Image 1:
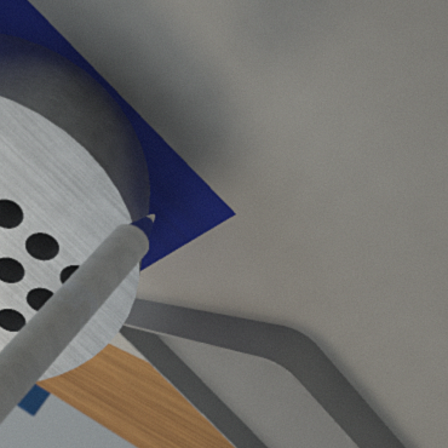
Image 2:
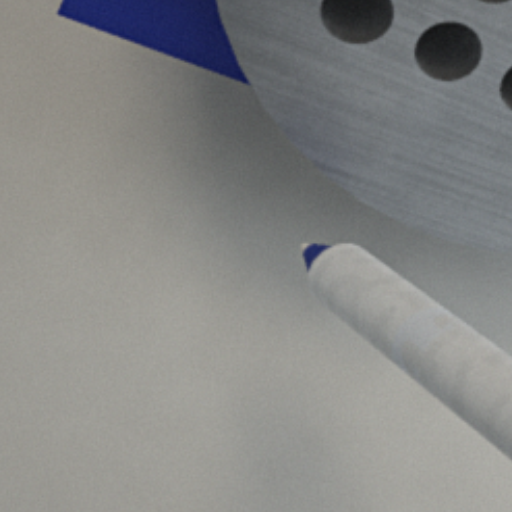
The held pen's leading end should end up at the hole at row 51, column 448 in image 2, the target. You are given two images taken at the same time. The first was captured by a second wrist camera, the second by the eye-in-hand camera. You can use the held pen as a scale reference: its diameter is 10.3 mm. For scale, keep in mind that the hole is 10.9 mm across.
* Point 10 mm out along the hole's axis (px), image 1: (35, 266)
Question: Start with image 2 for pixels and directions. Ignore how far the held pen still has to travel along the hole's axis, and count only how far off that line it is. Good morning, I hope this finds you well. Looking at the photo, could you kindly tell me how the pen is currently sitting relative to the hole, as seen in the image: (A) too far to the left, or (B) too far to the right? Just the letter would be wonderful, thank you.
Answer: A
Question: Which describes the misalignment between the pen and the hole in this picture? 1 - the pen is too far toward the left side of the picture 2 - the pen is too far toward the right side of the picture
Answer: 1
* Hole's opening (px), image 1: (42, 246)
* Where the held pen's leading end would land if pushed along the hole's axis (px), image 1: (155, 198)
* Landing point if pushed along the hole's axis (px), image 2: (299, 217)
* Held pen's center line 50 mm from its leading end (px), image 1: (55, 325)
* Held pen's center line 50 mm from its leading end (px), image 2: (464, 370)
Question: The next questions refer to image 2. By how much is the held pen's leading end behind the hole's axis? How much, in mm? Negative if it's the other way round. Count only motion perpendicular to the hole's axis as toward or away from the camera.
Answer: 24.5
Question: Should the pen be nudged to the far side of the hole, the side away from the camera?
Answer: No
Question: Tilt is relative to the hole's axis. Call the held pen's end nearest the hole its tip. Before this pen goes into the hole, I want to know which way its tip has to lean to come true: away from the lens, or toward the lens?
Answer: Toward the lens
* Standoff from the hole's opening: 9.0 mm
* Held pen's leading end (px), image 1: (153, 215)
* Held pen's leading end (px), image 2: (303, 245)
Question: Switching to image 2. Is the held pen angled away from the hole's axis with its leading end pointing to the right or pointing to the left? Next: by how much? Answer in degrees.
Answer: Left, 21.1°
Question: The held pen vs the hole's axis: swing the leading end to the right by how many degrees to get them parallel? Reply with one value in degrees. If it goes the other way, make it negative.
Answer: 21.1
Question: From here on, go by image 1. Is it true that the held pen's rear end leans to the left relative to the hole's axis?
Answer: Yes
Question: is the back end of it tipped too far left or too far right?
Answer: left
